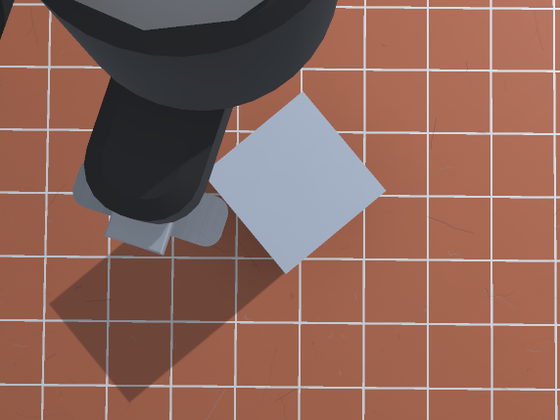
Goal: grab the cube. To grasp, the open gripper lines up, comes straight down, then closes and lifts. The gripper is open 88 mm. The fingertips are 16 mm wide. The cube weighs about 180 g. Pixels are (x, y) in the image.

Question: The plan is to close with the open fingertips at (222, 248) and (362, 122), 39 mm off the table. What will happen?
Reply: It's held firmly, and lifts cleanly.
